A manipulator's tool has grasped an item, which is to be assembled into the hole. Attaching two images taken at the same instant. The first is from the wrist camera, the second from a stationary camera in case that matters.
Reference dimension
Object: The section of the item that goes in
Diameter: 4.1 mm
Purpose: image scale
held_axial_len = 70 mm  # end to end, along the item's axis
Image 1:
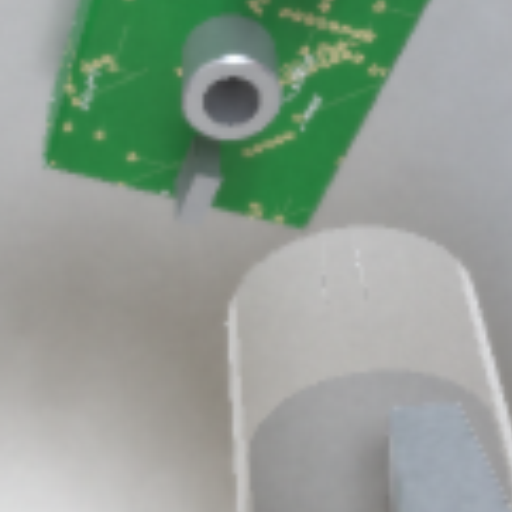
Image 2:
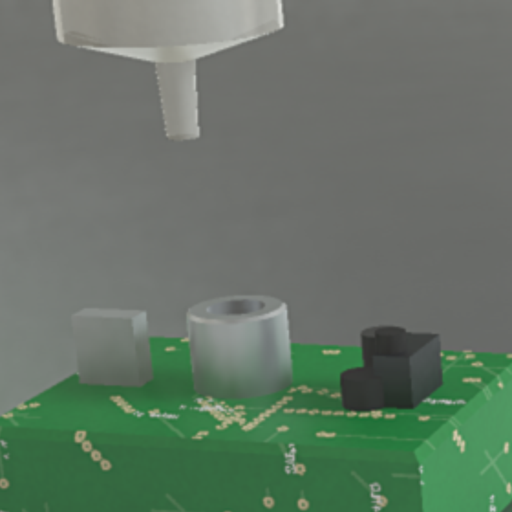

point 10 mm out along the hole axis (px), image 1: (235, 155)
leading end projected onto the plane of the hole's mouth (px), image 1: (317, 116)
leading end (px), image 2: (182, 137)
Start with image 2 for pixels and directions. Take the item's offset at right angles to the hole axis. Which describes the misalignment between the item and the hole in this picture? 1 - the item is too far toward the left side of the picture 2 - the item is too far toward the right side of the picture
1
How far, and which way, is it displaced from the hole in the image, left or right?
4 mm left
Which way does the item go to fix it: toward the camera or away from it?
Away from the camera, 9 mm.
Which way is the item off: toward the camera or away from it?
Toward the camera, 9 mm.
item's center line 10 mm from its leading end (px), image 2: (172, 43)
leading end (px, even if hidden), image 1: (337, 241)
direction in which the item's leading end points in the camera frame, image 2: [0.03, 0.94, 0.33]
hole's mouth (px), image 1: (231, 101)
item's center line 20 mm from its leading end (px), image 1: (360, 387)
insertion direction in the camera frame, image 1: [0.02, -0.72, 0.69]
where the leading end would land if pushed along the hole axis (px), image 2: (203, 331)
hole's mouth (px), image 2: (236, 307)
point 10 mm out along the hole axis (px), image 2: (227, 222)
